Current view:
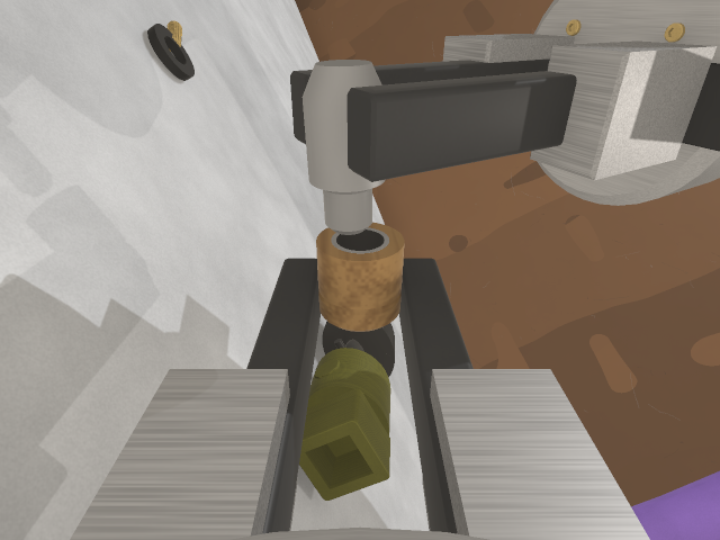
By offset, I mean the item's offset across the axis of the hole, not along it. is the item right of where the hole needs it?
no
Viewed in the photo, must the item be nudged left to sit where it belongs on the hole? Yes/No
No
